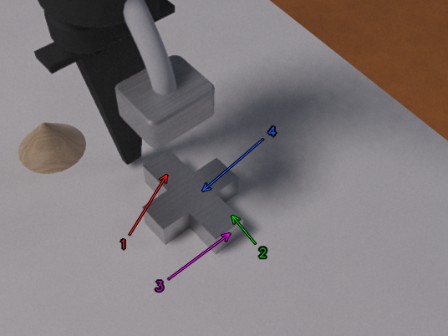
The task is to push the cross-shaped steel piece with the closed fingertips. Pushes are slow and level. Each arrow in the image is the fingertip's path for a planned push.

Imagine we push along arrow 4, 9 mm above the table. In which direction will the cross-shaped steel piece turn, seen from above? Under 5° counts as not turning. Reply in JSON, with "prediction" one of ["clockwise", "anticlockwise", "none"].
{"prediction": "none"}
